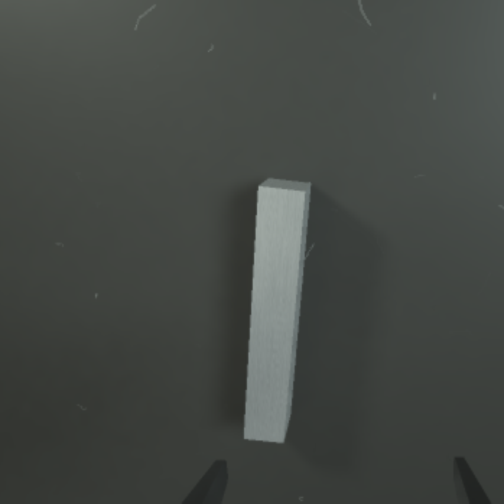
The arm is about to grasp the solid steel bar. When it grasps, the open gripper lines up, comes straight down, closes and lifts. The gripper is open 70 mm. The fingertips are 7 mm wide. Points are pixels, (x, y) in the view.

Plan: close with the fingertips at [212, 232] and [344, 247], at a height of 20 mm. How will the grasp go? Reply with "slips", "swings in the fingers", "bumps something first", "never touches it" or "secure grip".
swings in the fingers
